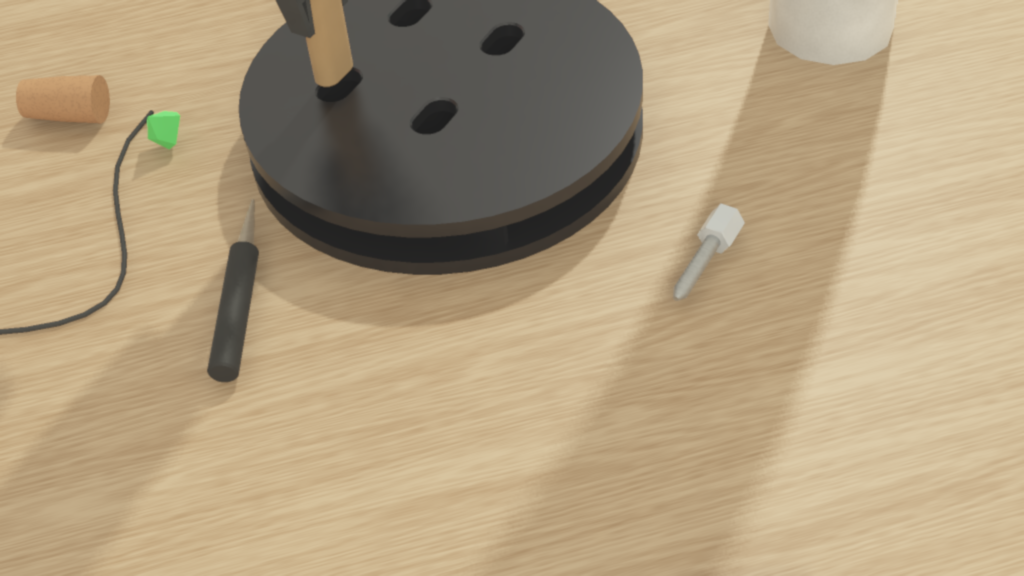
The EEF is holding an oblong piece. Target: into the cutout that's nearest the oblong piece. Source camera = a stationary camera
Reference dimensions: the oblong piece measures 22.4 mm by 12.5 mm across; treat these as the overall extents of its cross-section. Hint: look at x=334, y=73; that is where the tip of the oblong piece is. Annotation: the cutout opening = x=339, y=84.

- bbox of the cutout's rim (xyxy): [316, 67, 361, 100]
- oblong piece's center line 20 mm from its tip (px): x=327, y=39
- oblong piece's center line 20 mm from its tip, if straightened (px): x=327, y=39
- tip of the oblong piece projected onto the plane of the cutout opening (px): x=336, y=83
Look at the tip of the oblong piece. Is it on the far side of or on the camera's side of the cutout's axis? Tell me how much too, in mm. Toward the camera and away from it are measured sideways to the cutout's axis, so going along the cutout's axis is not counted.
1 mm to the far side
